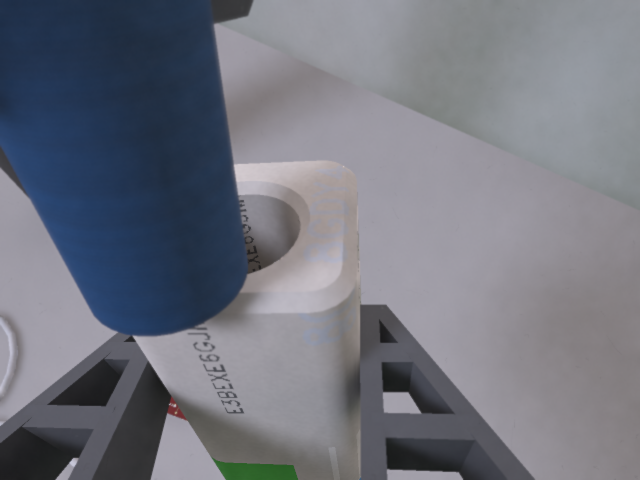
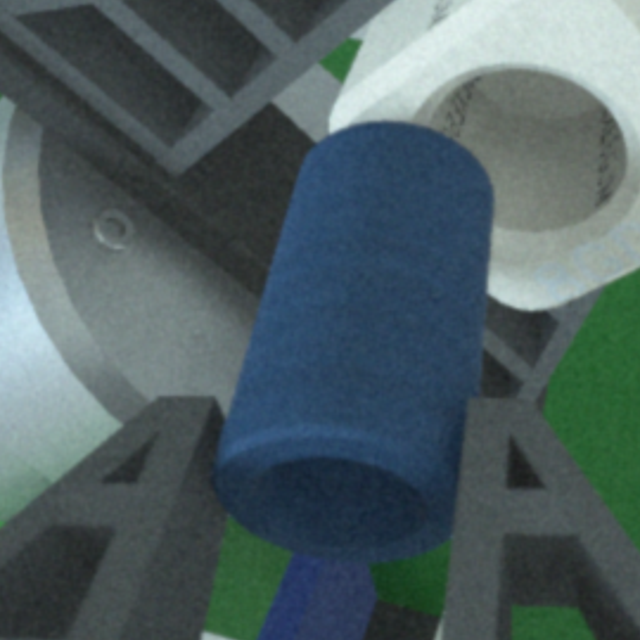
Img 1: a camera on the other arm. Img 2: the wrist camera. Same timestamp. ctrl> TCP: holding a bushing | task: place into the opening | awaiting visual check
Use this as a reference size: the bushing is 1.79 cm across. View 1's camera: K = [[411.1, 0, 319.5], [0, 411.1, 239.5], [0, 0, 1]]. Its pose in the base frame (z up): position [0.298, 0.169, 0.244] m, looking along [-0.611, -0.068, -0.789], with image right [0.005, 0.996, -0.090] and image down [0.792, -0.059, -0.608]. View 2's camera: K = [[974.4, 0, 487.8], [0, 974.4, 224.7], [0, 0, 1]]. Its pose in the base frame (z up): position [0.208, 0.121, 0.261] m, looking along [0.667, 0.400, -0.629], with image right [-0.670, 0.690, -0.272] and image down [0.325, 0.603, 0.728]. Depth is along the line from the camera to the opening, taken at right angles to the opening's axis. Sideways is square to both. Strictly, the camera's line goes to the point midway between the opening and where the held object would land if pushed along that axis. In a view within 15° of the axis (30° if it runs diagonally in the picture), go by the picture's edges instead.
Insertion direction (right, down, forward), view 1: [0.09, 0.75, 0.65]
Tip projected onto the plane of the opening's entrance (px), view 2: (400, 187)
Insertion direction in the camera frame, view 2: [0.14, -0.65, 0.75]
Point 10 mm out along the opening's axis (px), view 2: (509, 241)
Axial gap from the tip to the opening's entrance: 2 mm
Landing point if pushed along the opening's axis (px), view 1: (174, 282)

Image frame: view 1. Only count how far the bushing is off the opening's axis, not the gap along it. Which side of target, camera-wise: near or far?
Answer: Near.

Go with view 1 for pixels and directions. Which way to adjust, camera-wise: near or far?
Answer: Far.
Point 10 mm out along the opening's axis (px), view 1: (215, 159)
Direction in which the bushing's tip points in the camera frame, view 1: [-0.01, 0.76, 0.65]
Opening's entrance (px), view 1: (233, 223)
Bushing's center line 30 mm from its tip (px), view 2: (341, 495)
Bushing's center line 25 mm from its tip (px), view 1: (97, 43)

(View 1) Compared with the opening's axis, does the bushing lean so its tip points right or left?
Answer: Left

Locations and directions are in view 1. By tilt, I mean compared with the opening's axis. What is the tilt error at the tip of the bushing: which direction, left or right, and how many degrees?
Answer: Left, 5°
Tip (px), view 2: (396, 197)
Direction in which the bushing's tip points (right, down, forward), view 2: [0.06, -0.70, 0.71]
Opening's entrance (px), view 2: (523, 166)
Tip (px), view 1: (170, 273)
